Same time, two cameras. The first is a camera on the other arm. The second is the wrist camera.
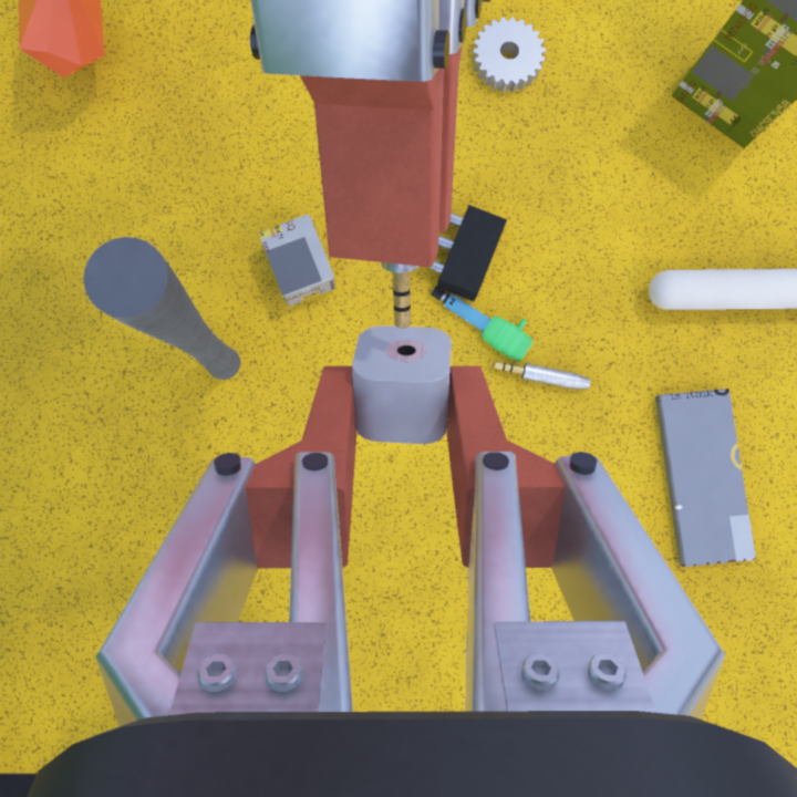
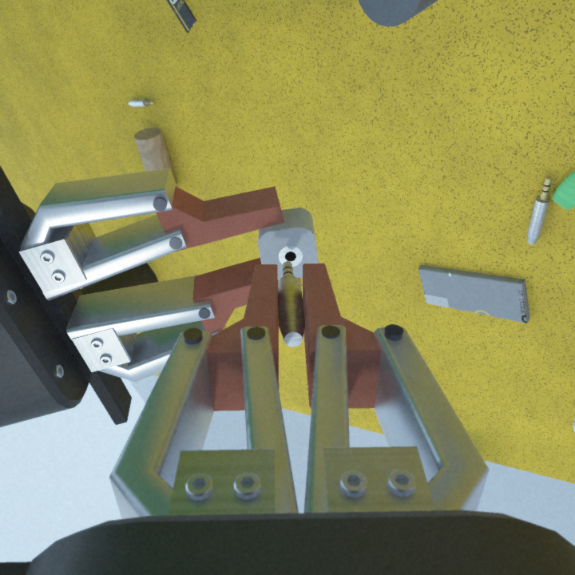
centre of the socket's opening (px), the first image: (406, 350)
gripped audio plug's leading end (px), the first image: (402, 325)
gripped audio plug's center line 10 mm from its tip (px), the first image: (401, 282)
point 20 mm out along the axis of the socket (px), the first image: (406, 266)
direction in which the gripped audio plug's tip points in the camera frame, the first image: [0.04, 0.80, 0.60]
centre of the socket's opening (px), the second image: (290, 256)
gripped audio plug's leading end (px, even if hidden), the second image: (287, 265)
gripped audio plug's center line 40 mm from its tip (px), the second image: (292, 332)
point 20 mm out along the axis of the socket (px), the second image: (291, 286)
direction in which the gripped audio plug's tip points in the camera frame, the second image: [-0.03, -0.51, 0.86]
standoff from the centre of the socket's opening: 7.0 mm
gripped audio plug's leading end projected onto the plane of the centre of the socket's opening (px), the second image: (287, 255)
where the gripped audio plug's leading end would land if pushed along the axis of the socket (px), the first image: (402, 353)
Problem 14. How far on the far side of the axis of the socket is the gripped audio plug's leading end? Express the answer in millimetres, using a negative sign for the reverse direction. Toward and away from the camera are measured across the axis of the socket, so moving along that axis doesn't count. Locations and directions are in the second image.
-0.6
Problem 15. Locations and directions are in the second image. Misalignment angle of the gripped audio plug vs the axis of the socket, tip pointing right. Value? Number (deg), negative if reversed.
-1
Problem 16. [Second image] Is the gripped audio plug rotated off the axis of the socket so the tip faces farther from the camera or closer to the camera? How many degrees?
farther, 2°
